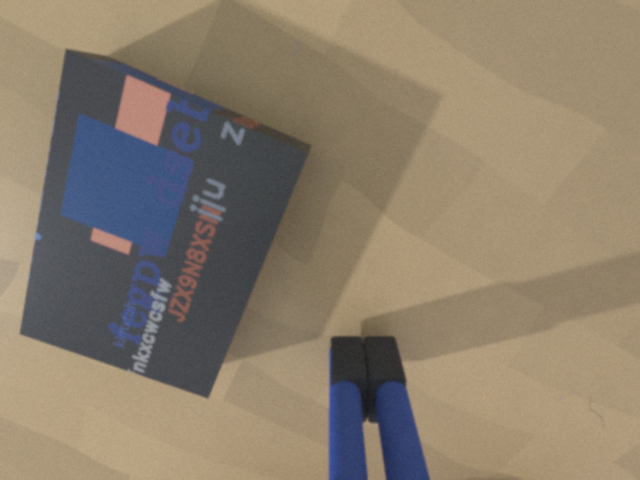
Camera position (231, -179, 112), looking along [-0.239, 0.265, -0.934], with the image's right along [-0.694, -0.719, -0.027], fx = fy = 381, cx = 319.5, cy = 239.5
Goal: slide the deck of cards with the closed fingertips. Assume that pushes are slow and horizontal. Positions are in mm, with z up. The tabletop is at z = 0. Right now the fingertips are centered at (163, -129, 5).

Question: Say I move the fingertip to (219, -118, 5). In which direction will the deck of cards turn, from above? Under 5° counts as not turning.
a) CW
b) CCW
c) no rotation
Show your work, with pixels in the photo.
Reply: The push goes from (362, 357) to (216, 268).
In the photo, it goes mostly left.
The center of mass is at (161, 242). Projected to the push's height, it's at (166, 237).
The push's line passes through the center of mass.
Pushing left, through the center of mass, slides it with almost no turn.
Answer: c

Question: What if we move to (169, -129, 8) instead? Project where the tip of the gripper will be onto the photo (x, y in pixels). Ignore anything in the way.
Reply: (351, 352)

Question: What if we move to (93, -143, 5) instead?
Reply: (516, 449)
